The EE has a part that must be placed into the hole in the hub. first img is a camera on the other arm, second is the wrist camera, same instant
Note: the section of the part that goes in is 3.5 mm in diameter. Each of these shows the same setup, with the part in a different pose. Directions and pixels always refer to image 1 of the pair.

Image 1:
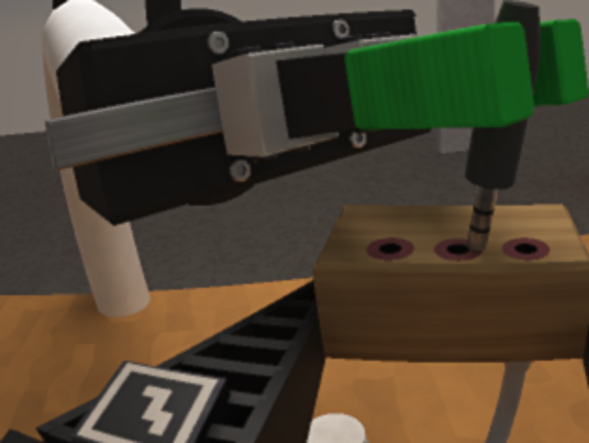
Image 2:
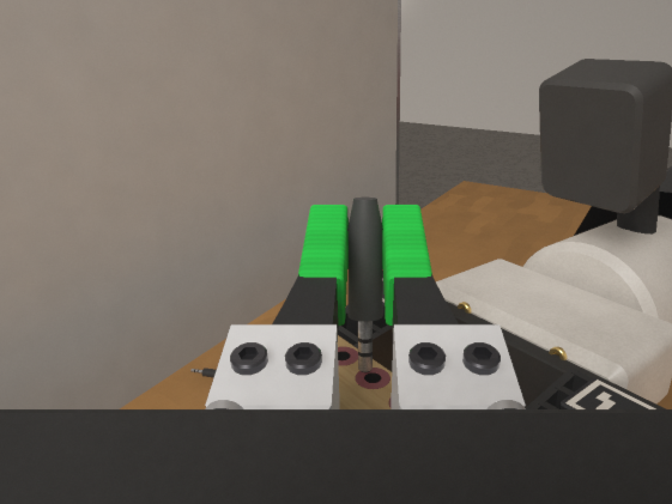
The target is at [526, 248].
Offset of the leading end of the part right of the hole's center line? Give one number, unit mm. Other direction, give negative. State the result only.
-8.8
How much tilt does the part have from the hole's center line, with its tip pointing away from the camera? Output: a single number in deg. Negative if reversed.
6.0
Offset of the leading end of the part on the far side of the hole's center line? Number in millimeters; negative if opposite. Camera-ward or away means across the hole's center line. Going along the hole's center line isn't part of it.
-1.1

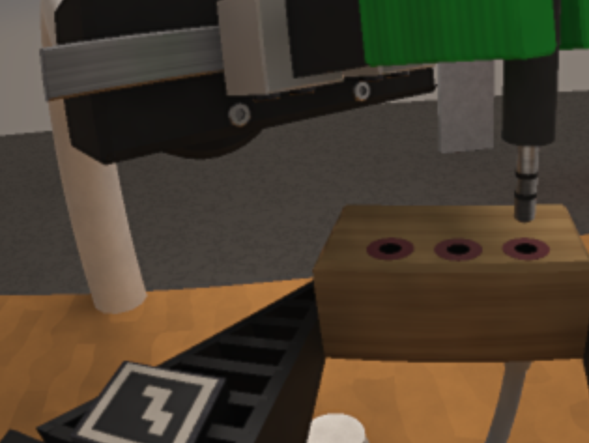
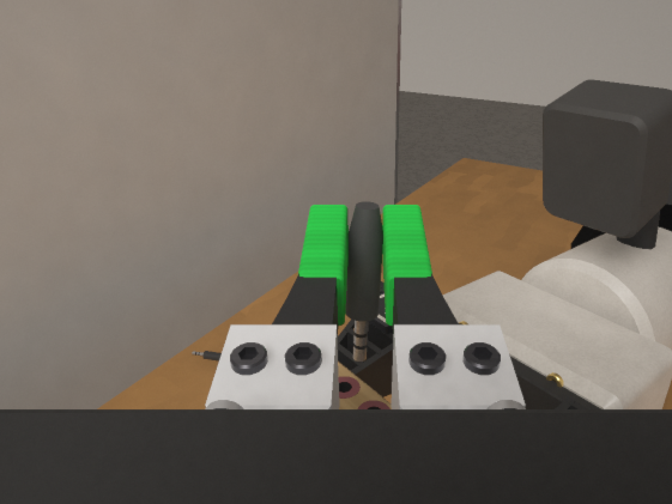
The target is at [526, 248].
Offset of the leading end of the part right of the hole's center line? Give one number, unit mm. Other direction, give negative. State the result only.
-0.6
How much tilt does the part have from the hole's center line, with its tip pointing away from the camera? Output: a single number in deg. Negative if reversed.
2.8
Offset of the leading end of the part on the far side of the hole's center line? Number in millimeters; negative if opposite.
-4.4

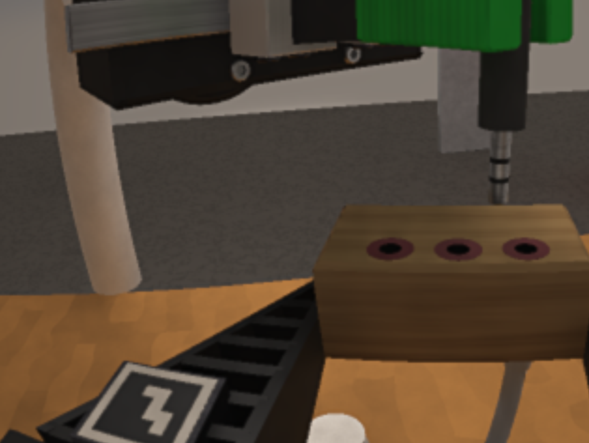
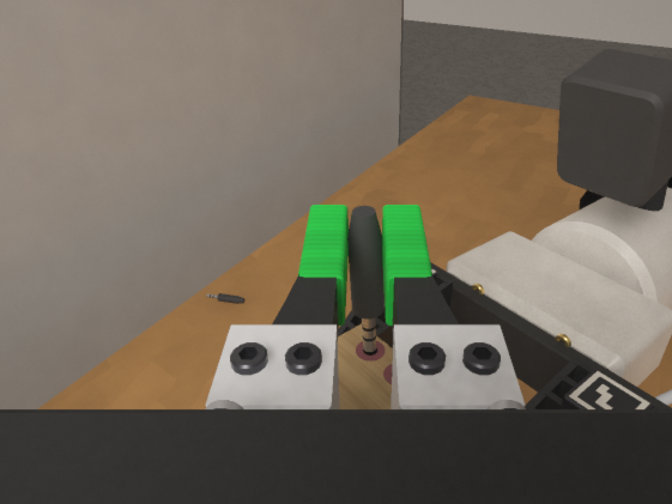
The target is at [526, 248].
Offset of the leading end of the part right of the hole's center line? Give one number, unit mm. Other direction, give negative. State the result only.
-5.4
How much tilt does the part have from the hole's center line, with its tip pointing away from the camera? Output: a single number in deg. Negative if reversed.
-1.7
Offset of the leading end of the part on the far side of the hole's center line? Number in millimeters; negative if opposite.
3.8

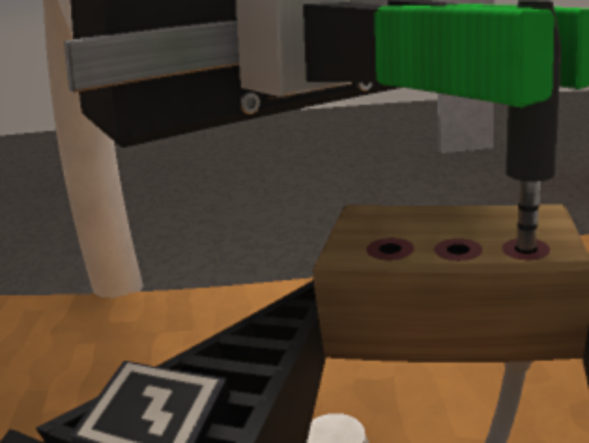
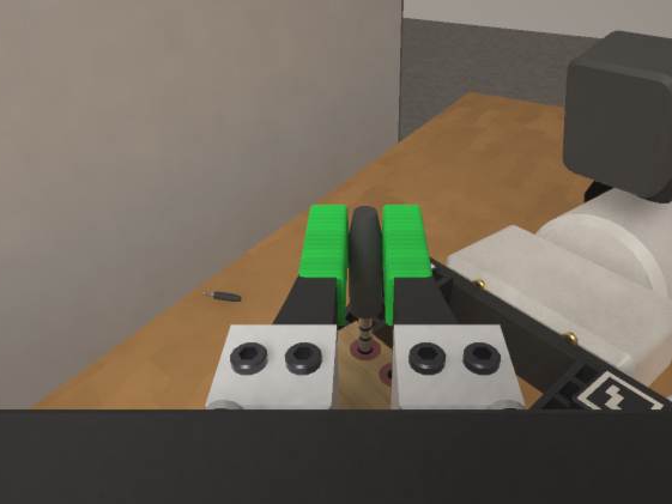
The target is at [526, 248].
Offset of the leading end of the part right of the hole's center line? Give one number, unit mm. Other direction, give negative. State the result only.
0.0
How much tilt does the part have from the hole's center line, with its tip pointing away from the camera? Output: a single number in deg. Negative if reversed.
0.0
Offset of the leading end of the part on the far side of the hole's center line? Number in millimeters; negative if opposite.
0.0

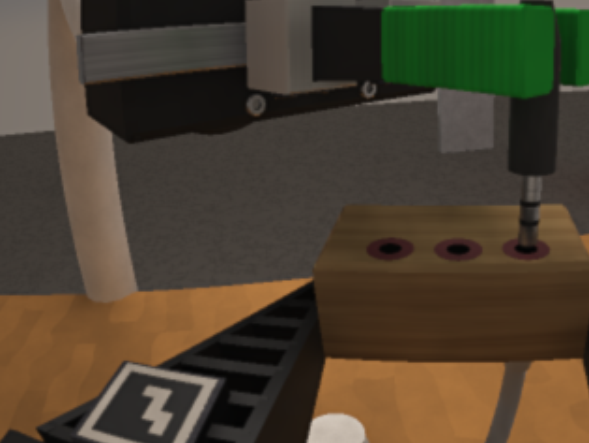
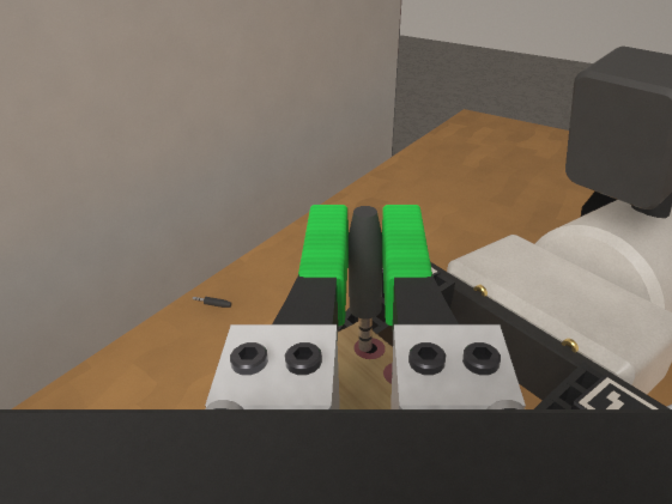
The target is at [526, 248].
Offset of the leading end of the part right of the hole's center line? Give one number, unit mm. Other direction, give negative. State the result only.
0.2
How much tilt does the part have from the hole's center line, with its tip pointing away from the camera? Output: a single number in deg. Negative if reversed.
-2.8
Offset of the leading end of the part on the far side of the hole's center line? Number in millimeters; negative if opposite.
1.2

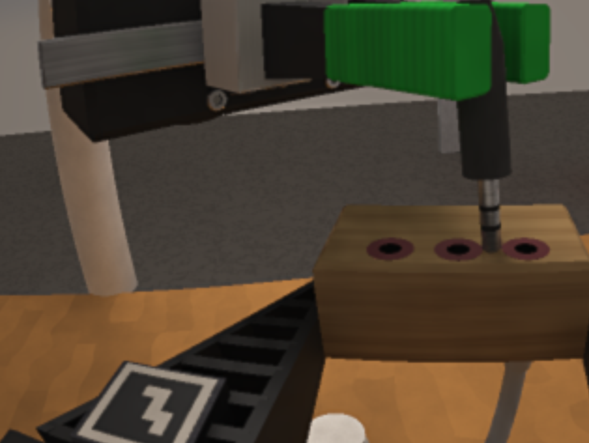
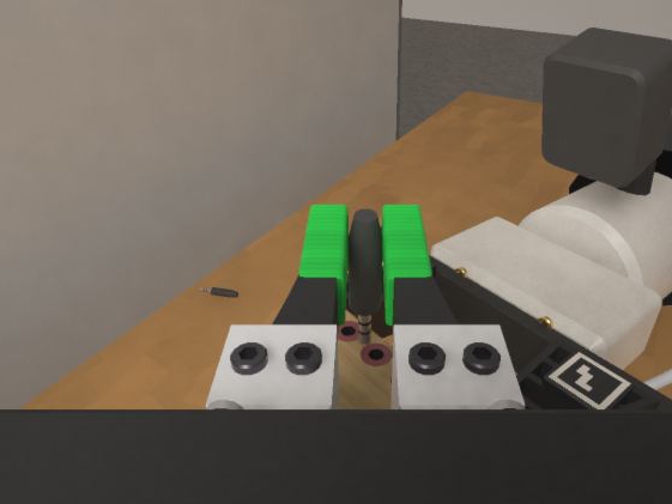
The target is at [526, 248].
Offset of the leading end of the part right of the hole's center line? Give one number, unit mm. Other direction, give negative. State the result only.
-5.9
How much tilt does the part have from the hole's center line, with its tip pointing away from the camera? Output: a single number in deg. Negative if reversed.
-2.8
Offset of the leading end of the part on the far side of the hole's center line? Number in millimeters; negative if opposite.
-1.5
